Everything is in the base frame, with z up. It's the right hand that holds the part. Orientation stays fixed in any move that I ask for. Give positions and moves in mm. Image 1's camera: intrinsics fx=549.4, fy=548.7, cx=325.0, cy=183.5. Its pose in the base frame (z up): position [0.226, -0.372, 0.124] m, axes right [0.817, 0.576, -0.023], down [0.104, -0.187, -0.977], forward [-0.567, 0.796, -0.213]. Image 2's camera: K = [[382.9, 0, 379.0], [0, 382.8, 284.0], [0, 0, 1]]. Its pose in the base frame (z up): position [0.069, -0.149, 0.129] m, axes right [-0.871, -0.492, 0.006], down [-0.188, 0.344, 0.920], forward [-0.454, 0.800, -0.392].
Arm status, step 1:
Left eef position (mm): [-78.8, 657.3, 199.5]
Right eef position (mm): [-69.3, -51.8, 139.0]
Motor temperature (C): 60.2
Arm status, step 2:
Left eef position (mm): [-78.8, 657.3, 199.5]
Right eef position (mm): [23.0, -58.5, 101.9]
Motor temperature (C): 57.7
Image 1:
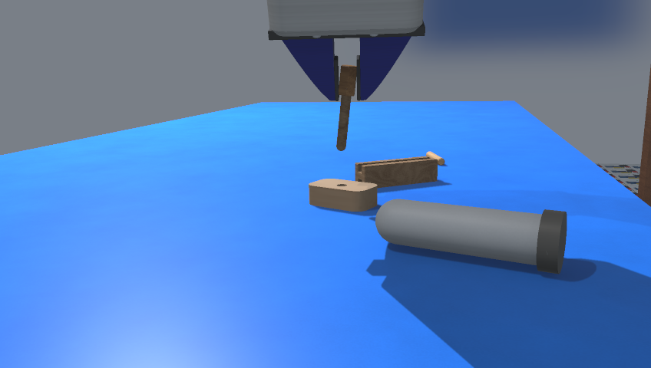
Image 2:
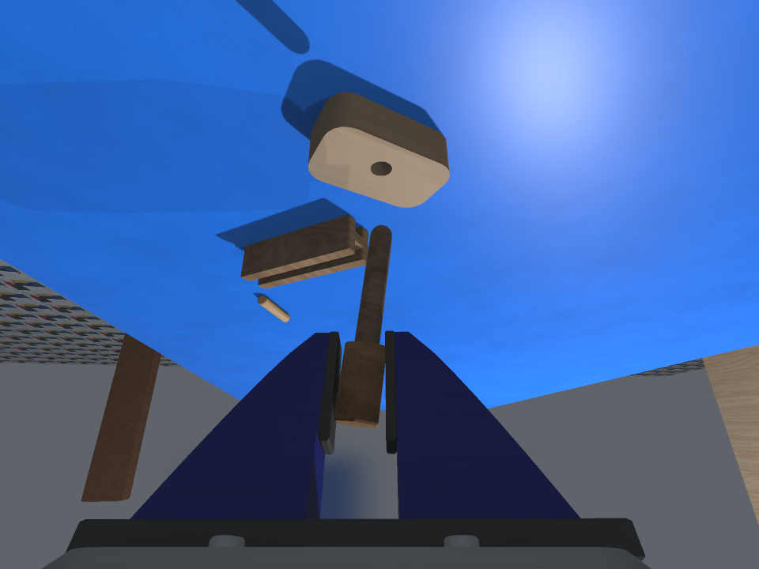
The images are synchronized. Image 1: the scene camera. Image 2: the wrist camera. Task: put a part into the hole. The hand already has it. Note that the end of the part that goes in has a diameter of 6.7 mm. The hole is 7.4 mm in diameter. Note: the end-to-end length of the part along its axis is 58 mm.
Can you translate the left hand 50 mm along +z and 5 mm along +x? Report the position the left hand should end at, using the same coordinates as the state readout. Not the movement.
[-73.8, 657.3, 249.5]

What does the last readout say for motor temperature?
57.7 C

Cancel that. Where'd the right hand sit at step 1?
[-69.3, -51.8, 139.0]
